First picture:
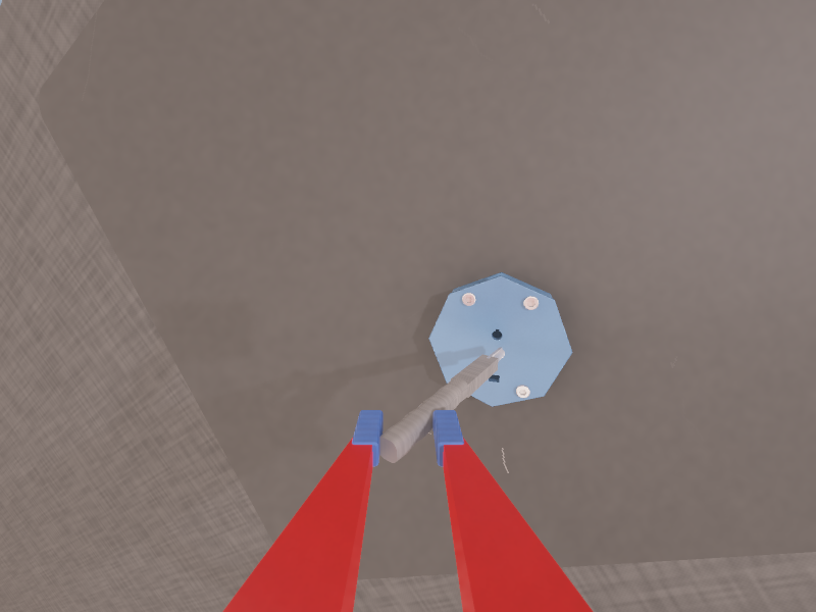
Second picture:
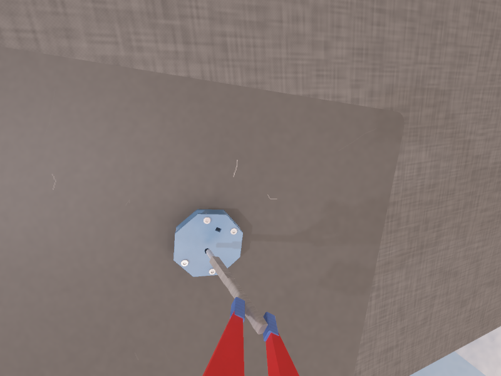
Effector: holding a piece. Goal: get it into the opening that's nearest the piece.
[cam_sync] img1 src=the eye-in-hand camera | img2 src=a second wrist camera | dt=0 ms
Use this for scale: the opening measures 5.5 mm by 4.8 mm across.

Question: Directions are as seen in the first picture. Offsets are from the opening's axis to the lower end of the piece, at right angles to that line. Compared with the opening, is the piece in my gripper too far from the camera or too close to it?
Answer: It's too far from the camera.
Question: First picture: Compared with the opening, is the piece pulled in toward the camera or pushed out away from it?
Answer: Pushed out
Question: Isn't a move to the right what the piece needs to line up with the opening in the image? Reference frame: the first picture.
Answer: No
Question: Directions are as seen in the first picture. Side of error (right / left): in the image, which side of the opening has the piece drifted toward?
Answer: Right
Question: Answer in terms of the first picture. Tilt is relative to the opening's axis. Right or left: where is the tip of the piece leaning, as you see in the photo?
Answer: right
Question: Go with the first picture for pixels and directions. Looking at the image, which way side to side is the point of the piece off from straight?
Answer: Right
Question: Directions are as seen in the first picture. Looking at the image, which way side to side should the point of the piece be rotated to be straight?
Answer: Left
